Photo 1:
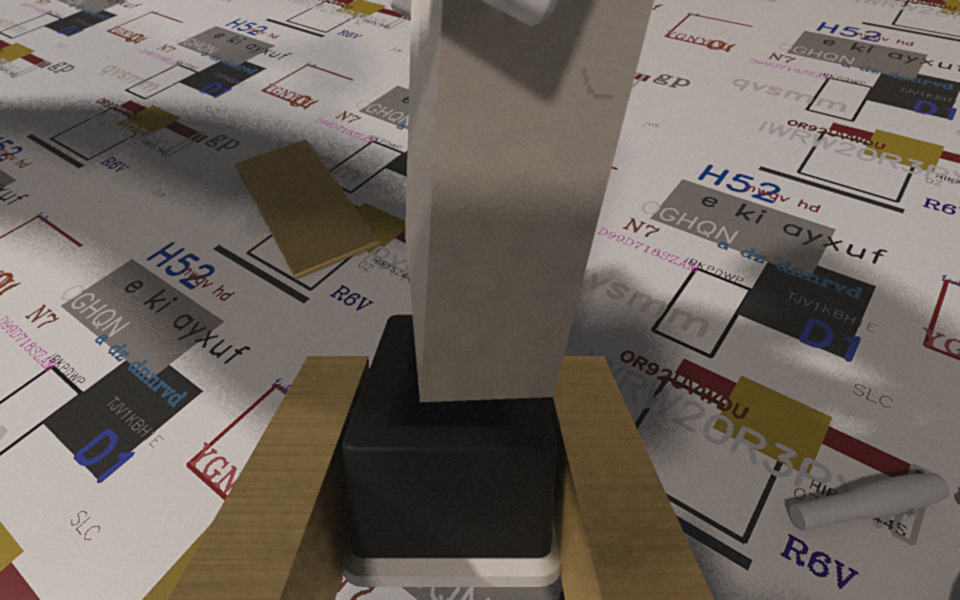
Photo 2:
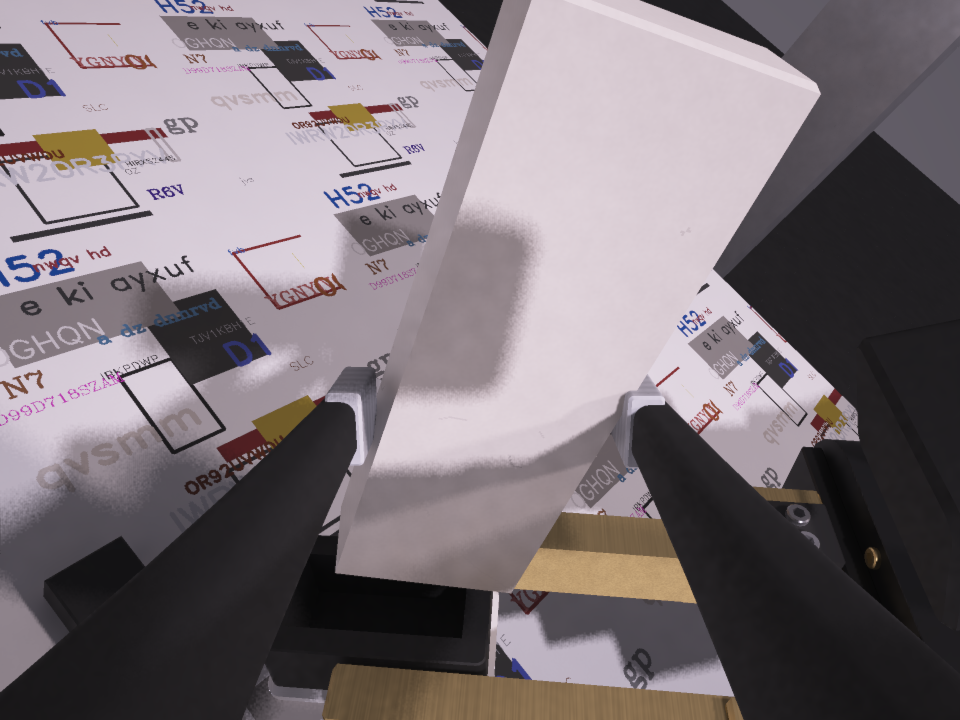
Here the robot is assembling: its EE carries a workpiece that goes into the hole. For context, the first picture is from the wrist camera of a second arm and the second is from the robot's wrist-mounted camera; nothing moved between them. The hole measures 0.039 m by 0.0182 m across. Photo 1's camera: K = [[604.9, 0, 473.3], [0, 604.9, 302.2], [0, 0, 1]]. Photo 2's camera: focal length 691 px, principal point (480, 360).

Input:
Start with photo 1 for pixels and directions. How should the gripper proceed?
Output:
Swing the workpiece's back end 5° left and 19° away from the camera, pivoting on its tip. Roll it 9° clockwise, as seen from its back end. Move the workpiece 2.2 mm left and 10.7 mm away from the camera. Then guide it straight in.

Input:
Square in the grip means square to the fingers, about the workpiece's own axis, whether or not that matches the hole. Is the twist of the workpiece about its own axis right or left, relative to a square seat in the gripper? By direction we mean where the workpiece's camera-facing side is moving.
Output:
right

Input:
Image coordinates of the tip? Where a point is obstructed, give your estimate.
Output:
(467, 308)

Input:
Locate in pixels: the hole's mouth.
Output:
(454, 365)

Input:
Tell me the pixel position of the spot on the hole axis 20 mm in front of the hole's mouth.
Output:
(453, 253)

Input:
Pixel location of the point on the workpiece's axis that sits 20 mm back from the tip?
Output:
(481, 186)

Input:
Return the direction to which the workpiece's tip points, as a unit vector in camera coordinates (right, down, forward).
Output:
[-0.09, 0.78, 0.62]

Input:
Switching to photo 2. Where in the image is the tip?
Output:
(424, 551)

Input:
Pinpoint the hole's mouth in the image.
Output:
(380, 593)

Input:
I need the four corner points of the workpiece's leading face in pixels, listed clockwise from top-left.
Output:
(343, 512), (498, 533), (505, 591), (338, 572)

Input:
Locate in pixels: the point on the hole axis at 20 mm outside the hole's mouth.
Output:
(370, 544)

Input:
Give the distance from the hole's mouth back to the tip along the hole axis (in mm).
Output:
14.6

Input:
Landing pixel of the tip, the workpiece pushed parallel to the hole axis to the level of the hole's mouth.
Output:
(428, 587)

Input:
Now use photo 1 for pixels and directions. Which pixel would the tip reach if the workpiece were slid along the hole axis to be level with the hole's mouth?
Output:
(468, 395)

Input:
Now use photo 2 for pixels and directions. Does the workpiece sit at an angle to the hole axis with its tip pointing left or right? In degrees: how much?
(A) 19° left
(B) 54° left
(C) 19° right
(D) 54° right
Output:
A
